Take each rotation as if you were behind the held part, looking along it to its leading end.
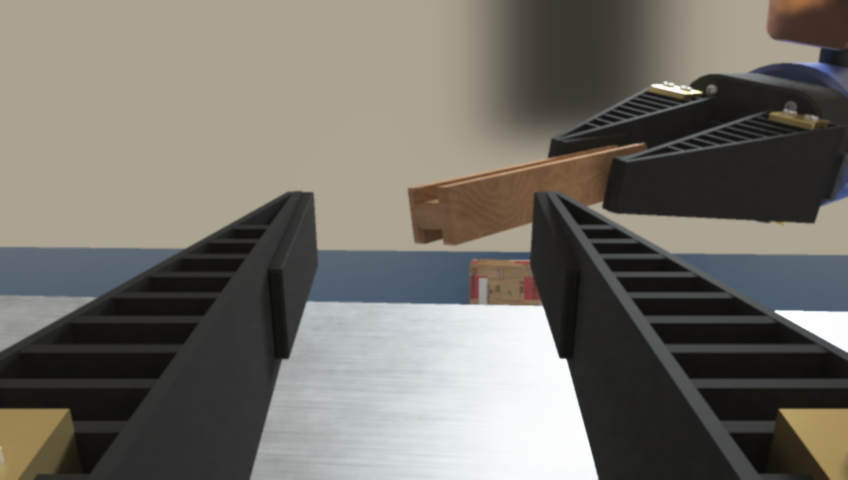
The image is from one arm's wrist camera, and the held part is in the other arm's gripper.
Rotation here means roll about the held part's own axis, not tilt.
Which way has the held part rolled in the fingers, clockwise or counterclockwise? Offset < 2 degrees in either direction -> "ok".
Clockwise
